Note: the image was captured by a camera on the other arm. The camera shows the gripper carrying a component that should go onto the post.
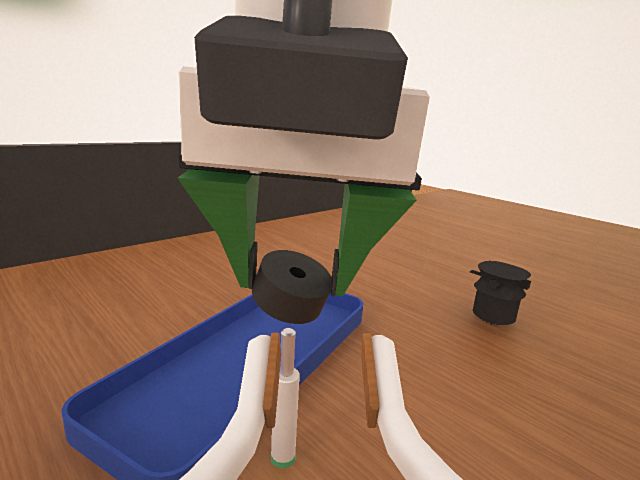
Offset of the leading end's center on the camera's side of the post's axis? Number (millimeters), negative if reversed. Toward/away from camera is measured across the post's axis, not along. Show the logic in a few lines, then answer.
Leading end at (286, 298), post at (288, 330)
Gap along the axis ≈ 17.3 mm
Pushed straight on, it lands at (285, 329)
Its miss has a component of 0.9 px away from the camera
Scale that way ≈ 1.05 px/mm
Offset = 0.9 / 1.05 = 0.9 mm
=> -0.9
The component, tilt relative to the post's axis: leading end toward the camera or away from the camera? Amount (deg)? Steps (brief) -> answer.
Leading end at (286, 298)
10 mm back along its center line: (293, 283)
If it were straight, that would be at (287, 280)
The difference has a component of 1.7 px toward the camera
At about 0.87 px/mm, that's 1.7 / 0.87 = 2.0 mm
Its rear end leans asin(2.0 / 10) = 12° that way, so its leading end points away from the camera
=> Away, 12°
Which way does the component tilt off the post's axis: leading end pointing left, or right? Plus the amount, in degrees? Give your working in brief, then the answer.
Leading end at (286, 298)
10 mm back along its center line: (293, 283)
If it were straight, that would be at (287, 280)
The difference has a component of 5.9 px right
At about 2.09 px/mm, that's 5.9 / 2.09 = 2.8 mm
Its rear end leans asin(2.8 / 10) = 16° that way, so its leading end points left
=> Left, 16°
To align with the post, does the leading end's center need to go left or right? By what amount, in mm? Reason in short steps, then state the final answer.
Leading end at (286, 298), post at (288, 330)
Gap along the axis ≈ 17.3 mm
Pushed straight on, it lands at (285, 329)
Its miss has a component of 2.8 px left
Scale that way ≈ 2.0 px/mm
Offset = 2.8 / 2.0 = 1.4 mm
=> Right, 1.4 mm
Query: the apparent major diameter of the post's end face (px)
10 px
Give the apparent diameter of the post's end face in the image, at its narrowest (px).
5 px
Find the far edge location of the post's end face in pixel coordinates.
(288, 328)
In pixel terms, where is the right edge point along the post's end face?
(293, 330)
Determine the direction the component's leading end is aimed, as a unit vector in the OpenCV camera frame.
[-0.35, 0.81, 0.47]
